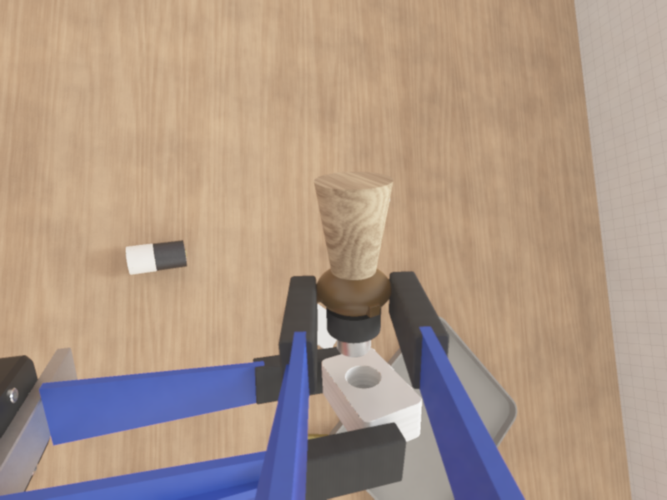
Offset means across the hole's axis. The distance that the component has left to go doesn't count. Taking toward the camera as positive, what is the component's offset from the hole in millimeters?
-4.1 mm
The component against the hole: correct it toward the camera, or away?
toward the camera
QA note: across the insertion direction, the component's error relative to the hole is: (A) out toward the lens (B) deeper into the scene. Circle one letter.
B
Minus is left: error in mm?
-3.8 mm
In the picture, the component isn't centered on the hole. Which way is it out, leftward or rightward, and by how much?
Leftward, 3.8 mm
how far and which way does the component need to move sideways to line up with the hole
3.8 mm right
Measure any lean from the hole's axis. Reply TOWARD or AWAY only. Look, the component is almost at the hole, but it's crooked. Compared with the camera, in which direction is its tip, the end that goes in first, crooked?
AWAY
